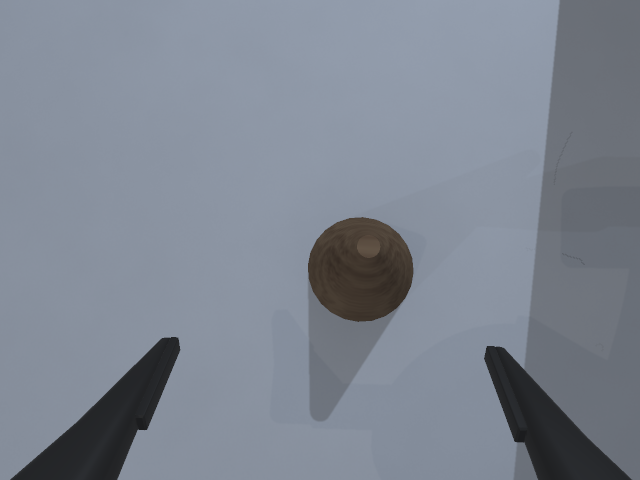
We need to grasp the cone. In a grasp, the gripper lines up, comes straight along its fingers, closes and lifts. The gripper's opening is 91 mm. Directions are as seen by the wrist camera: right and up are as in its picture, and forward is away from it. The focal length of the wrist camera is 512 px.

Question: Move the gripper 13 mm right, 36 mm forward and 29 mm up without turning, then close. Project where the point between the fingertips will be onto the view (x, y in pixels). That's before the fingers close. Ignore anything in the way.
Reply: (365, 248)

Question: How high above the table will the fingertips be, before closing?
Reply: 26 mm

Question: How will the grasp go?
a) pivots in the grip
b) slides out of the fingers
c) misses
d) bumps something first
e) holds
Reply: e
